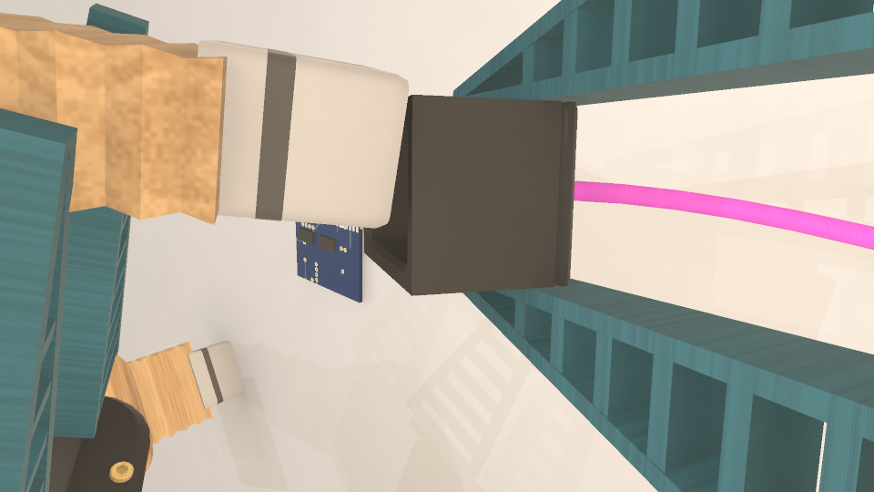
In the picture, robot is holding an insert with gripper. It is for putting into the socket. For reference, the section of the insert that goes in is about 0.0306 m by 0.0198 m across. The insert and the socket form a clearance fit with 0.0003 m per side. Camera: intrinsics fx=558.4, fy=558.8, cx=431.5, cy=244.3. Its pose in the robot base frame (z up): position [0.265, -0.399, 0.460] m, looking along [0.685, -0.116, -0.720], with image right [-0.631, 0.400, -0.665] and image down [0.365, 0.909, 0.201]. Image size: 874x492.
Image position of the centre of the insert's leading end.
(378, 139)
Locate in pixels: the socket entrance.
(383, 190)
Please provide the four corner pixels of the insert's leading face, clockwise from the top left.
(370, 69), (410, 80), (388, 227), (356, 178)
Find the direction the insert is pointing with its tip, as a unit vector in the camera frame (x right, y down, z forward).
[0.95, 0.07, 0.31]
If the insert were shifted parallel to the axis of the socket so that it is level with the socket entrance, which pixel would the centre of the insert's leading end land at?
(392, 139)
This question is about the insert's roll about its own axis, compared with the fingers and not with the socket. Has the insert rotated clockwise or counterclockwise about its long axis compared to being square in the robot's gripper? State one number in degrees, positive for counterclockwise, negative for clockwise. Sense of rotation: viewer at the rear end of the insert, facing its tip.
13
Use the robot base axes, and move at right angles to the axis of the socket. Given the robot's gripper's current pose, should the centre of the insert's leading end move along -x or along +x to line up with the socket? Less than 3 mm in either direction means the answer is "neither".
+x
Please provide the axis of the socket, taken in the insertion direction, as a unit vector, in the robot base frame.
[-0.42, 0.32, -0.85]
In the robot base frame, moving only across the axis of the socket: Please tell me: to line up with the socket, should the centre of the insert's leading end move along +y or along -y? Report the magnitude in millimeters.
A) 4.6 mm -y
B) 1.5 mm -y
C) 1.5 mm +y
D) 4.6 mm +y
D
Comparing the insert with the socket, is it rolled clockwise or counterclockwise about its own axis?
Clockwise
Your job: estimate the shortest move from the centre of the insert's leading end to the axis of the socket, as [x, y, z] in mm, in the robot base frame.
[9.3, 4.6, -2.9]
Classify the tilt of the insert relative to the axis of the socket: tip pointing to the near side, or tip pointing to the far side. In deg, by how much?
0 deg
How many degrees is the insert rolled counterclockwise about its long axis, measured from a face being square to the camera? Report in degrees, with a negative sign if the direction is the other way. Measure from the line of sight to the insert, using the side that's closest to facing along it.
-8
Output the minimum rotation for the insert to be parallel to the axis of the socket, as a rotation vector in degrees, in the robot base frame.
[-5, 3, 3]
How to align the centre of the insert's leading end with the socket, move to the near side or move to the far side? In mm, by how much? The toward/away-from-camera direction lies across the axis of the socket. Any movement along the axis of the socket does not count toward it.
7.2 mm to the far side
